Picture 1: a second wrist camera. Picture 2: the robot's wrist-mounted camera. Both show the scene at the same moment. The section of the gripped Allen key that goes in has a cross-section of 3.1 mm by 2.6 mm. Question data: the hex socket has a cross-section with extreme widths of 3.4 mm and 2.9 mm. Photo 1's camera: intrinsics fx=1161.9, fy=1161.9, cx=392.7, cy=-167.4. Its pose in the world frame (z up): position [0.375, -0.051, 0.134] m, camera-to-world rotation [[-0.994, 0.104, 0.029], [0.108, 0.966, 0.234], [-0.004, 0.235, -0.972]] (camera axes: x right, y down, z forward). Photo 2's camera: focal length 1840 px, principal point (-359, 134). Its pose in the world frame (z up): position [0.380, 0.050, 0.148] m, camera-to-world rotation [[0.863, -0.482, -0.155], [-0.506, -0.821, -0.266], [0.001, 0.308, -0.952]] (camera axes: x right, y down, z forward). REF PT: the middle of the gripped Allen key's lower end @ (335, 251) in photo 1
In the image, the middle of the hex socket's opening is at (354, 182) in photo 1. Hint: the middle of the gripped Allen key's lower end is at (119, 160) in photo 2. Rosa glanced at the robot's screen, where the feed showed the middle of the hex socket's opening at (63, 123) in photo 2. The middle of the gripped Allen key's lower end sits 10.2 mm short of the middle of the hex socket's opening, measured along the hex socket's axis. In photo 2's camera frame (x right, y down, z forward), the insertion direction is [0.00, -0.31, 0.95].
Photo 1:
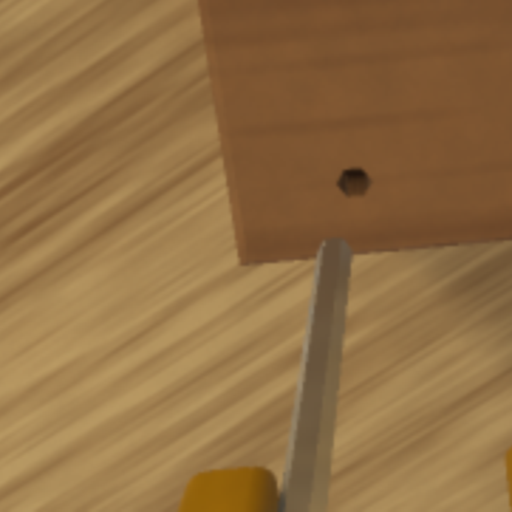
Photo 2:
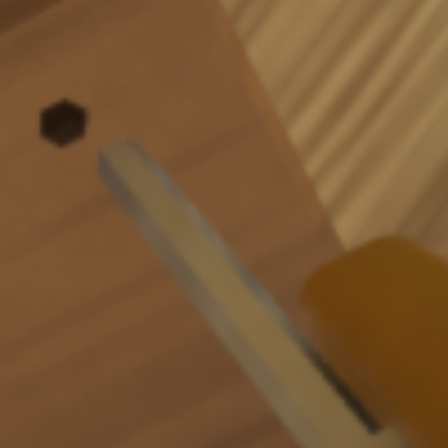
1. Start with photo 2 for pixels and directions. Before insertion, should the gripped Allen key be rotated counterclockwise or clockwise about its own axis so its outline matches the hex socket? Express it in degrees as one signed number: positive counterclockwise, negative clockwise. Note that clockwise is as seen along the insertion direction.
0

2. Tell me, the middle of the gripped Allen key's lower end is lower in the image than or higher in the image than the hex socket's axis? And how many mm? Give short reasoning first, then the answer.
Tip at (119, 160), hex socket at (63, 123)
Gap along the axis ≈ 10.2 mm
Pushed straight in, it lands at (79, 108)
Its miss has a component of 15.0 px up in the image
Scale that way ≈ 15.05 px/mm
Offset = 15.0 / 15.05 = 1.0 mm
So: Higher, 1.0 mm

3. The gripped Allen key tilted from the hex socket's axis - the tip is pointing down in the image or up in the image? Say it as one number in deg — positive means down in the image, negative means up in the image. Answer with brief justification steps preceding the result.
Tip at (119, 160)
30 mm back along its center line: (312, 401)
If it were straight, that would be at (293, 385)
The difference has a component of 16.6 px down in the image
At about 21.38 px/mm, that's 16.6 / 21.38 = 0.8 mm
Its tail end leans asin(0.8 / 30) = 2° that way, so its tip points up in the image
So: -2

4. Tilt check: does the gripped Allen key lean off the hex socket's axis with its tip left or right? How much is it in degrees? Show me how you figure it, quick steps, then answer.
Tip at (119, 160)
30 mm back along its center line: (312, 401)
If it were straight, that would be at (293, 385)
The difference has a component of 21.2 px right
At about 23.36 px/mm, that's 21.2 / 23.36 = 0.9 mm
Its tail end leans asin(0.9 / 30) = 2° that way, so its tip points left
So: Left, 2°
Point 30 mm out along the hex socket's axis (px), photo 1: (338, 413)
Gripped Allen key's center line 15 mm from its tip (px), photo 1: (320, 364)
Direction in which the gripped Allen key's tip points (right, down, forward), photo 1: [0.02, -0.20, 0.98]
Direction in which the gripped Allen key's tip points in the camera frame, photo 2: [-0.03, -0.33, 0.94]
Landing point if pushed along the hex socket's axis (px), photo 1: (340, 187)
